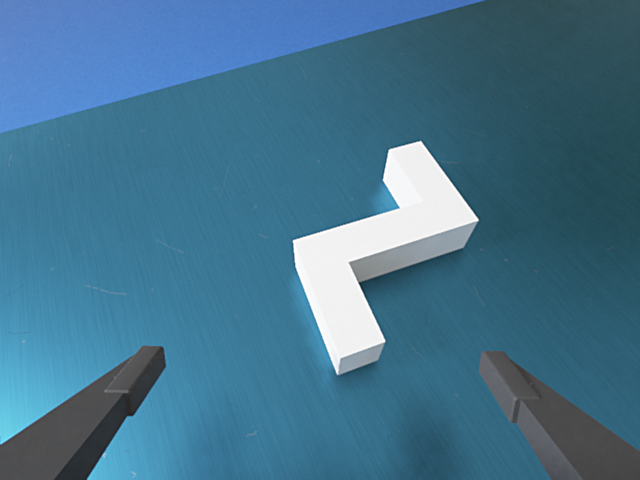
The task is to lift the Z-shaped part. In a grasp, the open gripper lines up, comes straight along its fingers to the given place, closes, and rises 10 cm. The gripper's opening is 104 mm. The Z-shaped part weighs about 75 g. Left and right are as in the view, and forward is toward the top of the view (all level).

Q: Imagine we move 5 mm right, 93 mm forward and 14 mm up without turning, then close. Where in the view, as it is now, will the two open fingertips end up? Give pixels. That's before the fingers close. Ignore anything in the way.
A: (214, 132) and (454, 135)

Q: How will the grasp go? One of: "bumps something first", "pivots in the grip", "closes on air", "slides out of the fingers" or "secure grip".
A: closes on air

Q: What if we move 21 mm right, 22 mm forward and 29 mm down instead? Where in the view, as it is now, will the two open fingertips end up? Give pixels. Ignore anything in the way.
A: (249, 325) and (495, 328)
